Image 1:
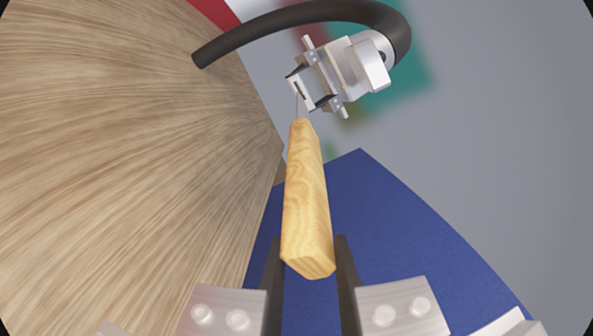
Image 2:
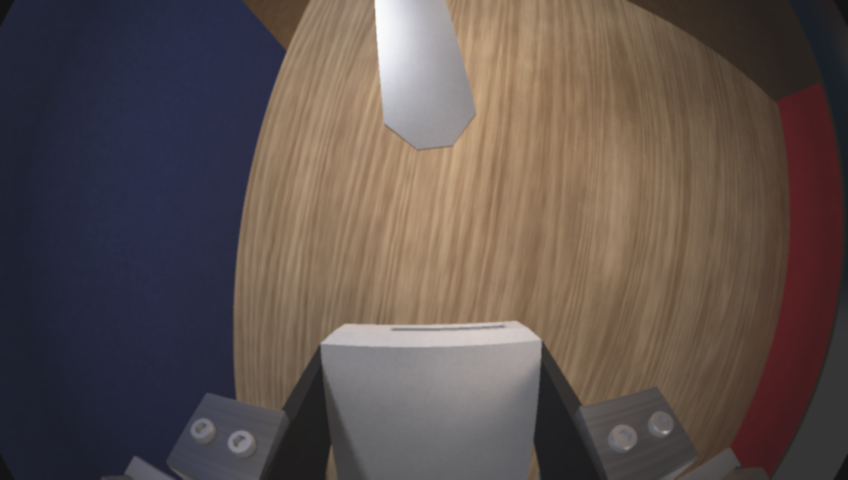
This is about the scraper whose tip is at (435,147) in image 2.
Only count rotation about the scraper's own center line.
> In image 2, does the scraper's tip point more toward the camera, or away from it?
Toward
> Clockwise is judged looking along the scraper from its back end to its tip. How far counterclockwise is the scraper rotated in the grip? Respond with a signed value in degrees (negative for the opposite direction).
+24
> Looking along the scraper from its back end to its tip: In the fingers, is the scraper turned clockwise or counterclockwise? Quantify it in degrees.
24° counterclockwise
